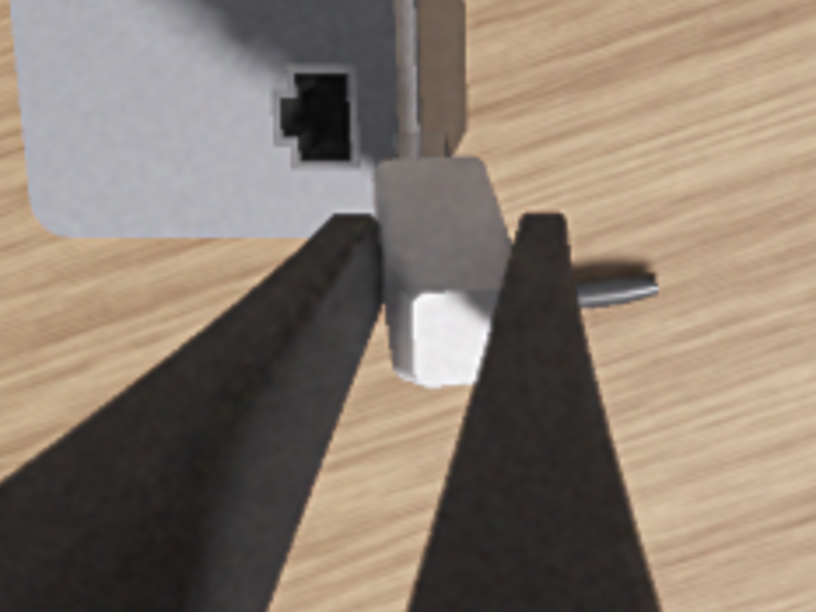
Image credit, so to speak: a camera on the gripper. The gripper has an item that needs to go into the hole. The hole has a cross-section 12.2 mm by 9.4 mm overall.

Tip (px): (420,171)
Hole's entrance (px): (323,118)
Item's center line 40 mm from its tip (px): (452,305)
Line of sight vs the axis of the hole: 15°
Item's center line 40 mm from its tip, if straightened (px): (373,248)
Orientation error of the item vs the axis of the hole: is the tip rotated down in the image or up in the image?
Up
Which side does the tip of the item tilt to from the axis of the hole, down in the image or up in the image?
Up
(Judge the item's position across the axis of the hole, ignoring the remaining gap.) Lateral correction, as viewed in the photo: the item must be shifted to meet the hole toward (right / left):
Left
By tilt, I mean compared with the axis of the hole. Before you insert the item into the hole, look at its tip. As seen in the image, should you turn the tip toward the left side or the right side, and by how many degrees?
The right side, 12 degrees
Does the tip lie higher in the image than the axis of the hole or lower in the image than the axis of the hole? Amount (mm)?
Lower, 6.7 mm
